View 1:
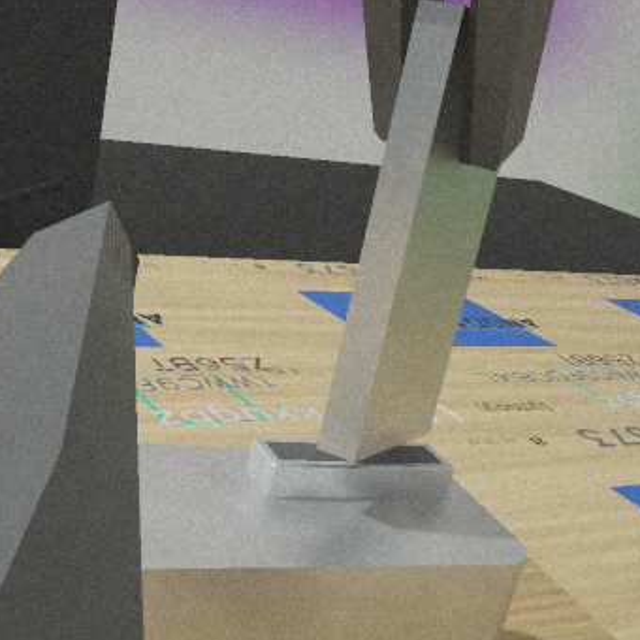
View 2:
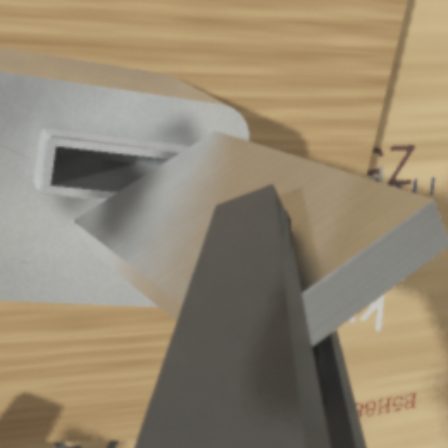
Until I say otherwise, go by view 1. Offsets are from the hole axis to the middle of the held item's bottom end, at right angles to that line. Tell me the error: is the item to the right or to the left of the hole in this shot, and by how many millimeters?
To the right, 3 millimeters

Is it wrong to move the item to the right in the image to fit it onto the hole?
Yes

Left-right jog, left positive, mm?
3 mm

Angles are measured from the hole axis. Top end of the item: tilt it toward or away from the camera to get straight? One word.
toward
